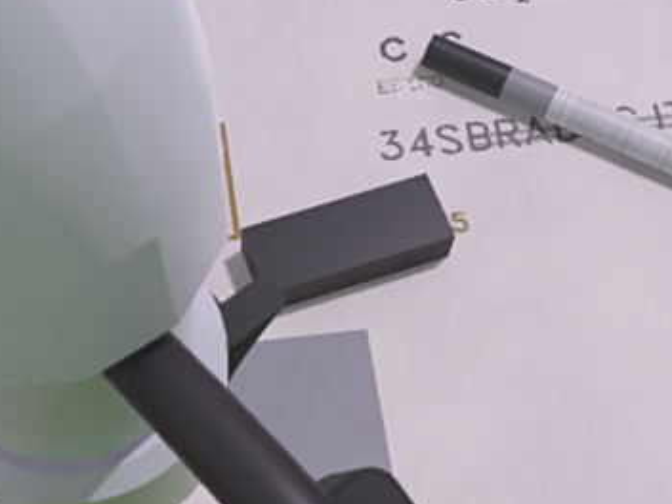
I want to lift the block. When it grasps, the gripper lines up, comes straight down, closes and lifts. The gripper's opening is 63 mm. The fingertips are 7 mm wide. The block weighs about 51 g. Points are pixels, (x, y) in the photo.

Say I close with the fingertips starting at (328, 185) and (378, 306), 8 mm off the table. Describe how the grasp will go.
It's held firmly, and lifts cleanly.
